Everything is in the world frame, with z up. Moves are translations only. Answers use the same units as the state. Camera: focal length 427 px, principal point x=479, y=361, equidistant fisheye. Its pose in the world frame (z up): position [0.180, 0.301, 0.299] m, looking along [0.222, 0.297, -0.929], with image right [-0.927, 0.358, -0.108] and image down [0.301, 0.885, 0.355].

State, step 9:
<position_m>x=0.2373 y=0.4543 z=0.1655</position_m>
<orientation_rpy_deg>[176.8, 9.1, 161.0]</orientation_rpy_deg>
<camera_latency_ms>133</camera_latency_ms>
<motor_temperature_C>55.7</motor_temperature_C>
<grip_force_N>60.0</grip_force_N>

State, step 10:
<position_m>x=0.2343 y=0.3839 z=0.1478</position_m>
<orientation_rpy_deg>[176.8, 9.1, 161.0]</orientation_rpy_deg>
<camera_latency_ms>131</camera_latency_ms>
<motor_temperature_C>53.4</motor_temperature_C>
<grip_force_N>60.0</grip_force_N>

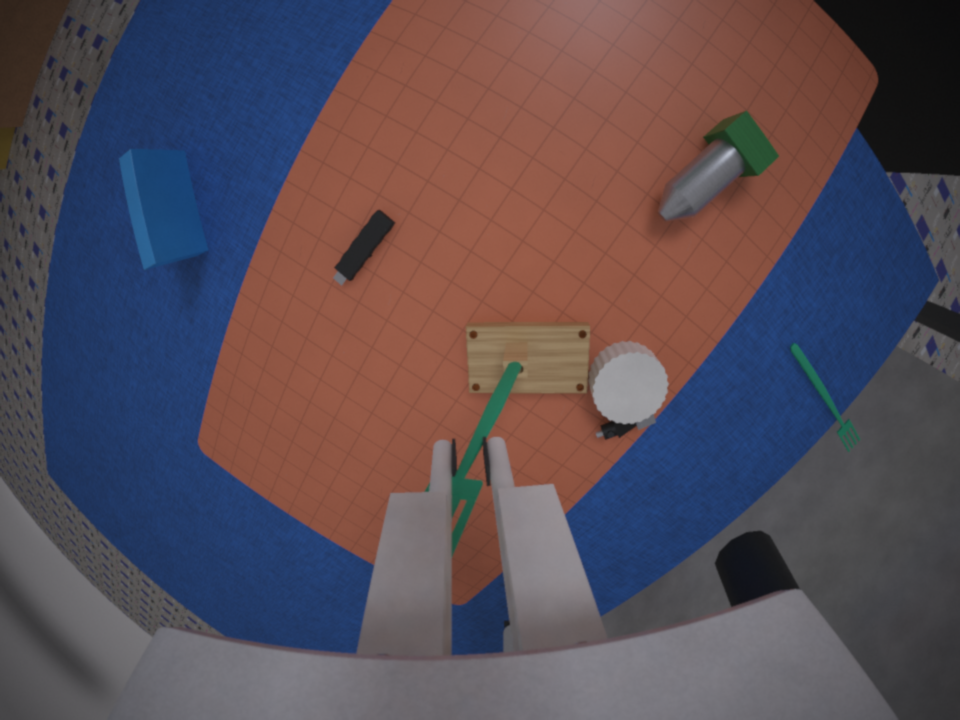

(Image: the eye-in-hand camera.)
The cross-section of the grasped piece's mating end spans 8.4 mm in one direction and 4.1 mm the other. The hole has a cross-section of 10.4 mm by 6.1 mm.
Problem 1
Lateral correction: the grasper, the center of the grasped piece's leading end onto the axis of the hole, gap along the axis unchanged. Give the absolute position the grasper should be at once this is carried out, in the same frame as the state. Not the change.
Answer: x=0.2363 y=0.3885 z=0.1478
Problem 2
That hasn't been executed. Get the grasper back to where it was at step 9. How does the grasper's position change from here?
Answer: x=0.0030 y=0.0704 z=0.0177
